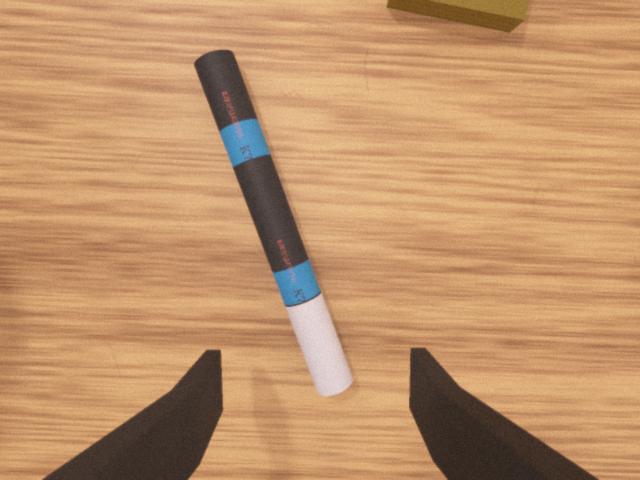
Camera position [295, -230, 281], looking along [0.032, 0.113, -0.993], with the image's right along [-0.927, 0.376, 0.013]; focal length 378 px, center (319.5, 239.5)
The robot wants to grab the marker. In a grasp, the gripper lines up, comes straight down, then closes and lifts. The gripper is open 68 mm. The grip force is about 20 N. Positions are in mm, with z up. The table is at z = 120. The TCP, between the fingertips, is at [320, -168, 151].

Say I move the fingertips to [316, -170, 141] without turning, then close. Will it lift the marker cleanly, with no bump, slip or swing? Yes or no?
No
